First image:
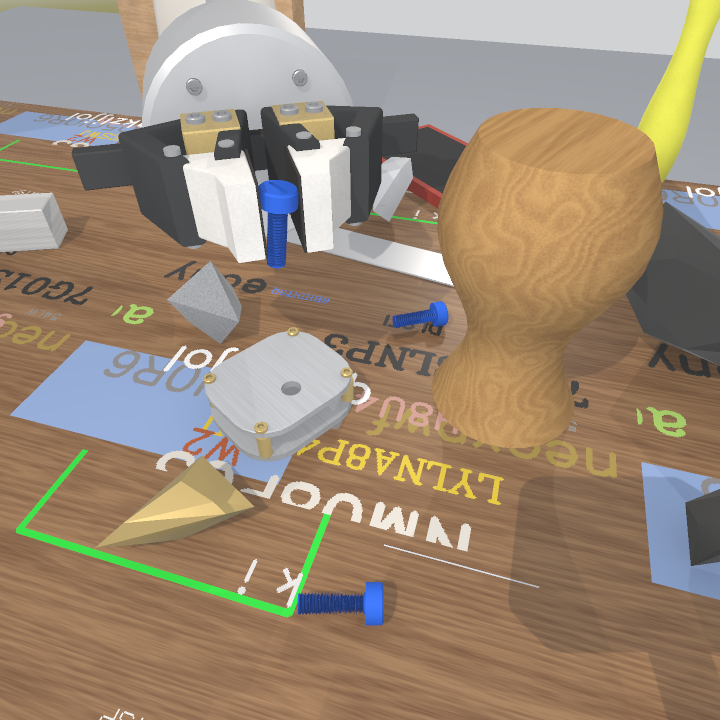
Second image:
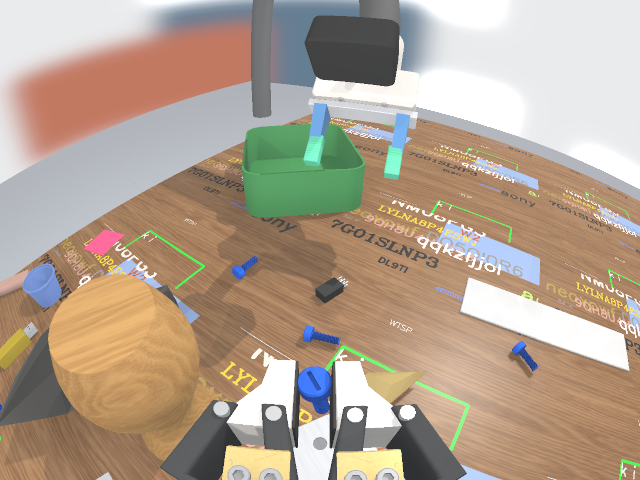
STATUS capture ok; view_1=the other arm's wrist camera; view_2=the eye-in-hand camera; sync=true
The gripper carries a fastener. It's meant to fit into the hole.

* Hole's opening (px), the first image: (291,388)
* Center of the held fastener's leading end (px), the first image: (276,263)
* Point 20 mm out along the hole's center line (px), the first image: (286,348)
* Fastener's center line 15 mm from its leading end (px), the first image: (277,218)
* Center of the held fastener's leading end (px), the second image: (322,407)
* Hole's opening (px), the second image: (320,443)
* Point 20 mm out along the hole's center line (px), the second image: (321,433)
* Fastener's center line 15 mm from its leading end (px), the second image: (317,392)
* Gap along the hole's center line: 54.8 mm
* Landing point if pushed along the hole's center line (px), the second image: (319,443)
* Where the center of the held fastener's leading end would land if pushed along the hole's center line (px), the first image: (292,387)
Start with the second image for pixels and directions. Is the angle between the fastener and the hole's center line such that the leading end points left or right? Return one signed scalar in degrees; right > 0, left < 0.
+8
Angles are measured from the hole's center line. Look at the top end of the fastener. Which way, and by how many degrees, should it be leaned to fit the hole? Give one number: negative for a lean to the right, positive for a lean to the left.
-8°
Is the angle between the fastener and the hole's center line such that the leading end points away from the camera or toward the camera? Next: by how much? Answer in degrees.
Away, 1 degree
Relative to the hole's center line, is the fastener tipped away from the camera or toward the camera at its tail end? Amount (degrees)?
Toward, 1 degree
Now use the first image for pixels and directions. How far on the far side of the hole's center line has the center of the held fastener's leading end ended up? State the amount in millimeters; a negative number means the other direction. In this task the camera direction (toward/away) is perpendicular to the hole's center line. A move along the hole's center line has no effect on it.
+0.2
